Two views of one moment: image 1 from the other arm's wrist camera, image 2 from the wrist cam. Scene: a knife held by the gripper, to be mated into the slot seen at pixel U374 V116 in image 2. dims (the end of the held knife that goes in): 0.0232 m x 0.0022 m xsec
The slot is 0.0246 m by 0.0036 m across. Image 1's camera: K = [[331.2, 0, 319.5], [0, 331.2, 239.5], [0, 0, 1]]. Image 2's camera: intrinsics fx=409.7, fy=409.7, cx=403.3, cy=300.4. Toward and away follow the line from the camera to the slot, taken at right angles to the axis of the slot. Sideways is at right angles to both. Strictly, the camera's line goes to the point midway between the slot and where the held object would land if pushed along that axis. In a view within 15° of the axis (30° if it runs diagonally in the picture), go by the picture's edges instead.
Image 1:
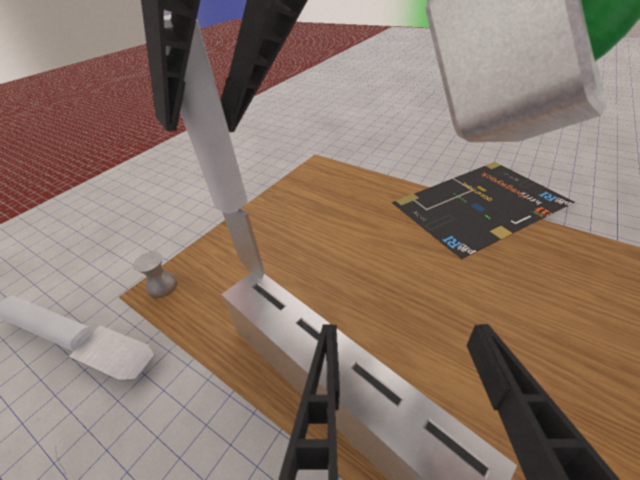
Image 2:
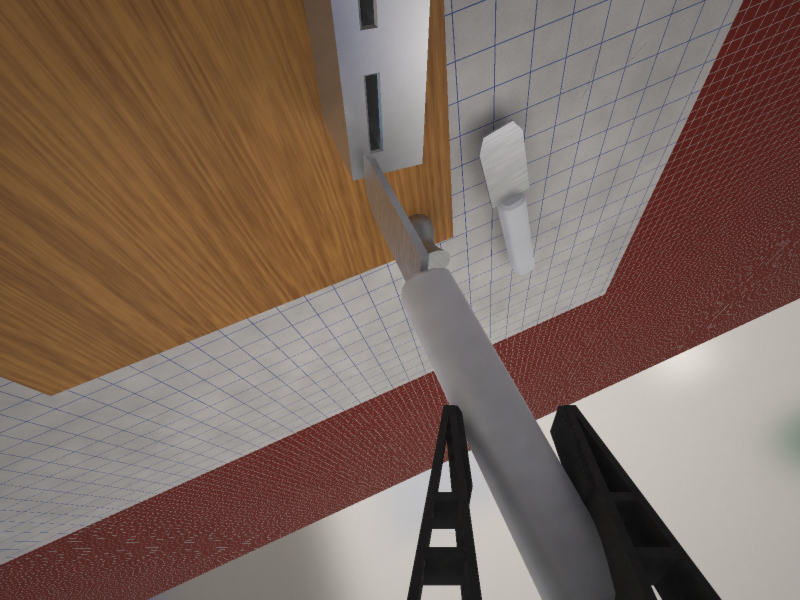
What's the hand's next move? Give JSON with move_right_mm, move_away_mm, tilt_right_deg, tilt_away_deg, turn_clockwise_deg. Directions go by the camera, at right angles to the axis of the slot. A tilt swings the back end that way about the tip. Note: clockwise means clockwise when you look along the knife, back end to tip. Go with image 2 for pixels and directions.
{"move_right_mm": 11.5, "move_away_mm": -15.8, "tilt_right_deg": 0, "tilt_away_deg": -2, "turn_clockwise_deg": 0}

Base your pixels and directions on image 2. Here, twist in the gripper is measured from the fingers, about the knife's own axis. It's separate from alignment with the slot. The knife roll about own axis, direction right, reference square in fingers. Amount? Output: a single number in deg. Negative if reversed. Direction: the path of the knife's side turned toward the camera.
1
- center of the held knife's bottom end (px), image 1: (253, 273)
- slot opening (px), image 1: (268, 296)
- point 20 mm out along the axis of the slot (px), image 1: (262, 272)
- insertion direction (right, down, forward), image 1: [0.06, 0.74, 0.67]
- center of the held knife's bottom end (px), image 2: (366, 173)
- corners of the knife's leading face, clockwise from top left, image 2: (362, 155), (366, 154), (368, 190), (365, 191)
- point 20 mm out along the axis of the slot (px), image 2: (397, 153)
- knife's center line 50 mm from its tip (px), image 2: (423, 283)
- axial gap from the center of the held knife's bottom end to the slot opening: 2 mm
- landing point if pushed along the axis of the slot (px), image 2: (364, 170)
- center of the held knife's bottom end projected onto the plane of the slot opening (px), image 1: (254, 275)

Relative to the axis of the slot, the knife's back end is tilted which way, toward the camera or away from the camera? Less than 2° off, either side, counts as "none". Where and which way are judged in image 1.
none

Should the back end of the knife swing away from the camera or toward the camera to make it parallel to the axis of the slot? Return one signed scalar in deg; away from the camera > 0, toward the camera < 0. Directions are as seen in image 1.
-1

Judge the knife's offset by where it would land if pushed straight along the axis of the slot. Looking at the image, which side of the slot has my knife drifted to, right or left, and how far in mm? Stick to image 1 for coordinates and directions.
Left, 5 mm

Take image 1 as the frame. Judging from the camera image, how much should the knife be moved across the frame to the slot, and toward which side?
5 mm toward the right
